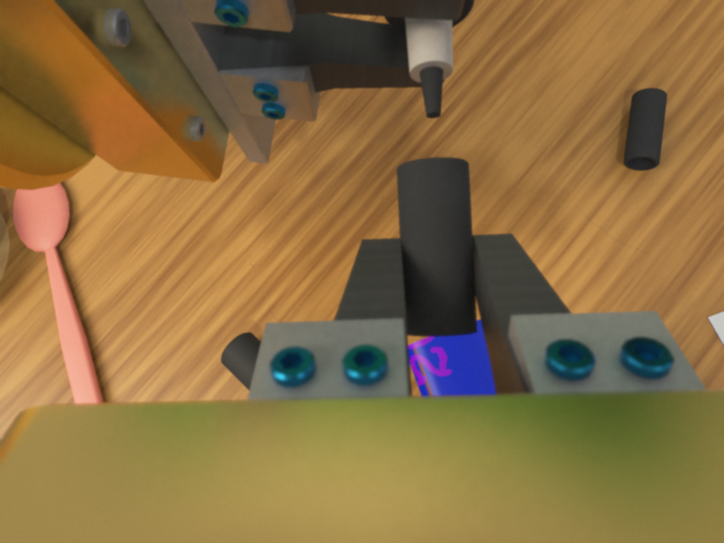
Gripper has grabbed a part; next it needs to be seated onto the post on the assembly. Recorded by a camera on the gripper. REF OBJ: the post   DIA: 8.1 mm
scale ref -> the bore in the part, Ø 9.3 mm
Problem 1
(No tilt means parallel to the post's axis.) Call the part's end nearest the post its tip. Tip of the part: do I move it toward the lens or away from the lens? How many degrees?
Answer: Away from the lens, 8°
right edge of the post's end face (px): (440, 114)
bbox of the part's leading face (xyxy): [396, 156, 468, 172]
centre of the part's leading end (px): (432, 165)
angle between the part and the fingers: 52 degrees
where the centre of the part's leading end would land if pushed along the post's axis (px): (430, 119)
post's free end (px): (433, 115)
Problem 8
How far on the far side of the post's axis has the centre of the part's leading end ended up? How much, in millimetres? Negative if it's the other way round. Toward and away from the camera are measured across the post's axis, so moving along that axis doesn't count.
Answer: 2
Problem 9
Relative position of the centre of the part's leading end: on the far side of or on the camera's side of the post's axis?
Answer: far side
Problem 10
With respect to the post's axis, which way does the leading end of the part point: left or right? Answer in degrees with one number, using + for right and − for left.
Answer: 0
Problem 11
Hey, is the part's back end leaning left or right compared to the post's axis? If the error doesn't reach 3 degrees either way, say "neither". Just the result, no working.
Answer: neither
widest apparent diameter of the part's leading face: 72 px
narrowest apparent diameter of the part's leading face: 15 px
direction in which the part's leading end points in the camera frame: [-0.04, -1.00, 0.03]
